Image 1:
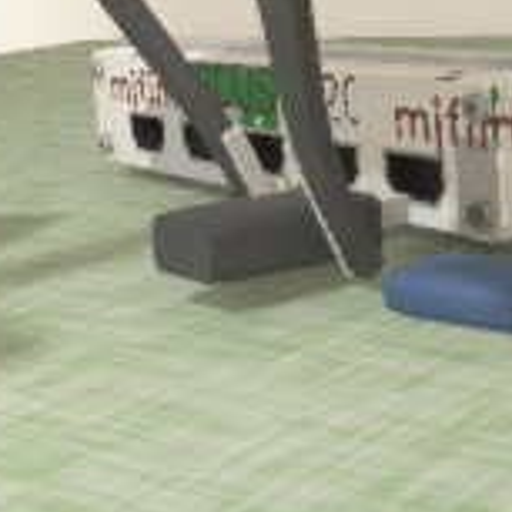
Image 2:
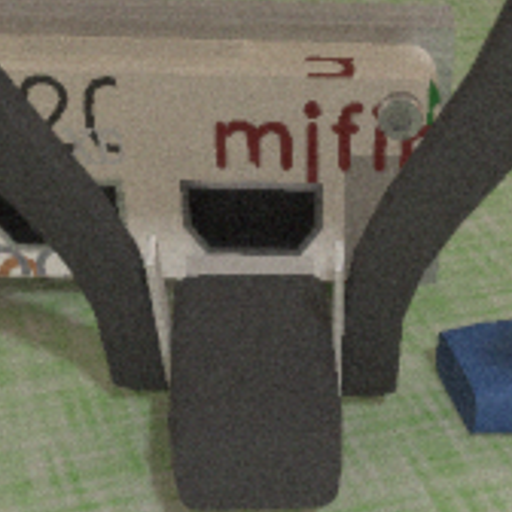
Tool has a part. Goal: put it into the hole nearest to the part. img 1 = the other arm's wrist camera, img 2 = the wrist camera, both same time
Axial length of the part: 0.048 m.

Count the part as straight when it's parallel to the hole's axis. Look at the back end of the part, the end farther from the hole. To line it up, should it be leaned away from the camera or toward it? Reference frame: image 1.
Away

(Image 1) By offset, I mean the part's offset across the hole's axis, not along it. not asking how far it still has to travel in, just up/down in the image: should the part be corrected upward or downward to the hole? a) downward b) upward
b

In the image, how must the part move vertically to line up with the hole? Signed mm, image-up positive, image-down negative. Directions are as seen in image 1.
+5.4 mm

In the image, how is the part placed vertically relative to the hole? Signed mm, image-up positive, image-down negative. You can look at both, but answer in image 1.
-5.4 mm

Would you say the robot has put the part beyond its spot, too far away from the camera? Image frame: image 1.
Yes

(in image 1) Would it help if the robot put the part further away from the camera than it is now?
No

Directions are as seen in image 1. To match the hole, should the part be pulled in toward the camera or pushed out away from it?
Pulled in

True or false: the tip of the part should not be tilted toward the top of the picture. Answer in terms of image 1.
False
